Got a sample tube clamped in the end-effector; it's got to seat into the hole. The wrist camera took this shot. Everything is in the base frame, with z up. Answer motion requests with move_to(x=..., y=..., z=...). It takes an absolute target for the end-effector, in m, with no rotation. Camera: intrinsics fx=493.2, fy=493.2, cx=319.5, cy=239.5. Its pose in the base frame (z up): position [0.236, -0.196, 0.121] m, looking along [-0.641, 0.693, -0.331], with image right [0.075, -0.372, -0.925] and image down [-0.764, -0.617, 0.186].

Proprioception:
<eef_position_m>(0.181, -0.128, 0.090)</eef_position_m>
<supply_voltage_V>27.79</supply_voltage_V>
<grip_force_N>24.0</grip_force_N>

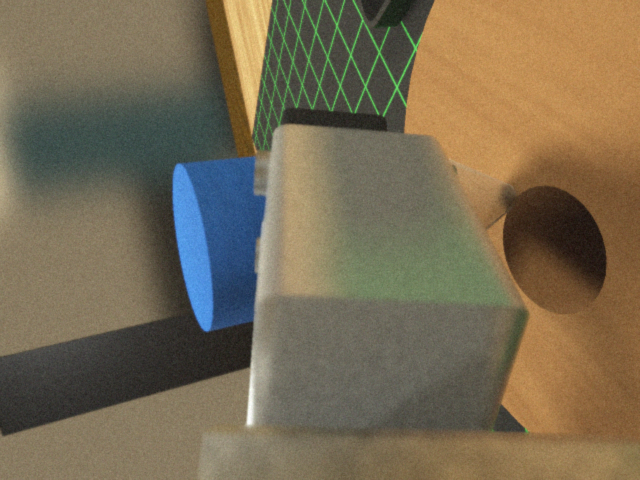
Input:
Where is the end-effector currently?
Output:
(0.181, -0.128, 0.090)

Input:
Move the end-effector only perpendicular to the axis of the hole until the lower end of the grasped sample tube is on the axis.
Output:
move_to(x=0.178, y=-0.143, z=0.090)

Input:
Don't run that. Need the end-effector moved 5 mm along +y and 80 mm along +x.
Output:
move_to(x=0.261, y=-0.123, z=0.090)
